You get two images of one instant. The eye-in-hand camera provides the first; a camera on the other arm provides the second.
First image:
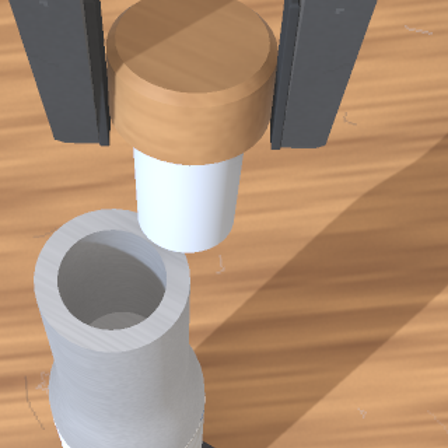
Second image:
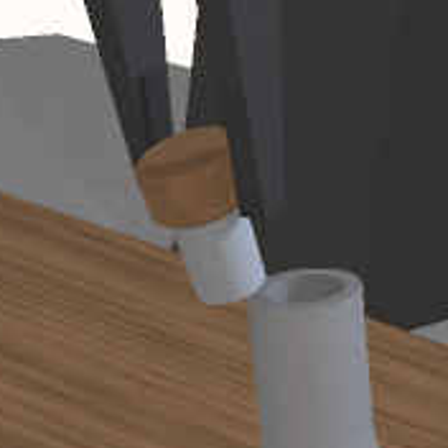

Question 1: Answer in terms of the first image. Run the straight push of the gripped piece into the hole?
No. Tilt the gripped piece's back end 14 deg closer to the camera, pivoting on its leading end. Move the gripped piece 9.9 mm left and 7.6 mm closer to the camera. Then slide it straight in.
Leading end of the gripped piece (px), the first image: (186, 215)
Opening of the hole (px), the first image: (112, 279)
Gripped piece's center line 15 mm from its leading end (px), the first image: (189, 124)
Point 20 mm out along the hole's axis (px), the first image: (101, 199)
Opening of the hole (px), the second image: (303, 288)
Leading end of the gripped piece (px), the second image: (231, 285)
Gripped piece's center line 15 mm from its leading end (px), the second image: (206, 211)
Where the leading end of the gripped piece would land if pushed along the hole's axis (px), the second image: (232, 294)
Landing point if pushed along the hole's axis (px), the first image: (185, 222)
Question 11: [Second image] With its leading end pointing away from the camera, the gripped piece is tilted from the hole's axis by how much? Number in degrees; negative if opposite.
9
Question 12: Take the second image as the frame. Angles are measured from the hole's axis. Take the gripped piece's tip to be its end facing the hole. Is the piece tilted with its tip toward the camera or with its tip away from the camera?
It's tilted 9° with its tip away from the camera.
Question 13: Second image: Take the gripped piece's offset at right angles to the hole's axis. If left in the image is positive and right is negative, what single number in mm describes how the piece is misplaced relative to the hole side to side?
+12.5 mm
